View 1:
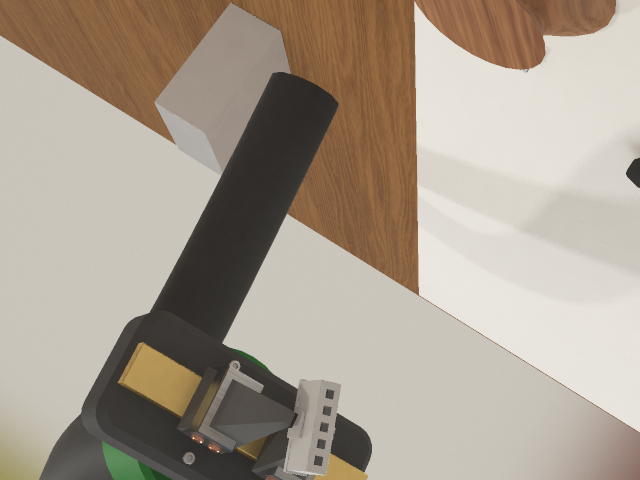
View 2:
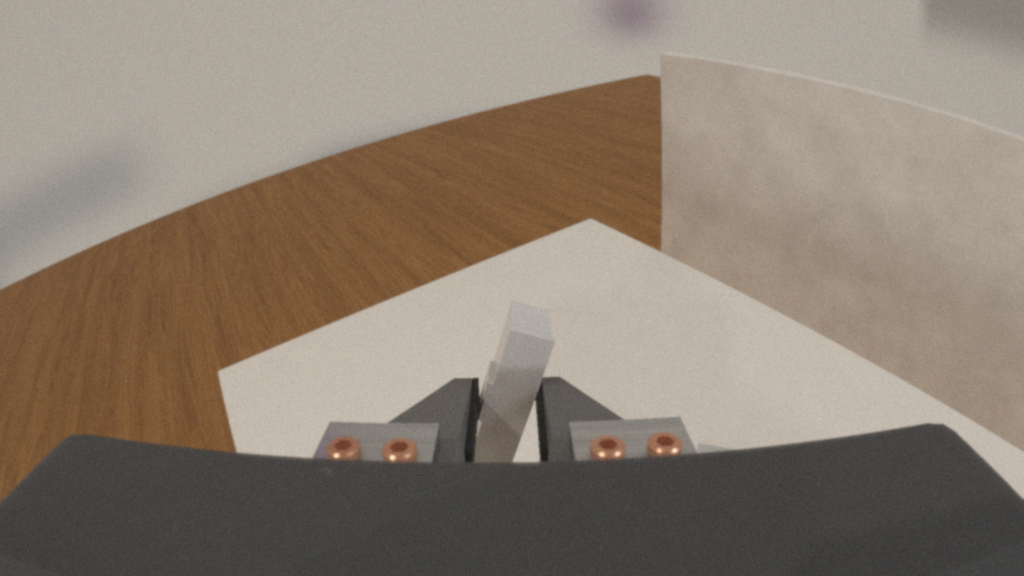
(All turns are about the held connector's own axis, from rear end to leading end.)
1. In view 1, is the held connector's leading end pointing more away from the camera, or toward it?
toward
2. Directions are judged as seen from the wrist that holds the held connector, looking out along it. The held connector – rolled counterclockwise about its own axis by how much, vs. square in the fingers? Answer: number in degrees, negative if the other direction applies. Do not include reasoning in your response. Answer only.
-16.5
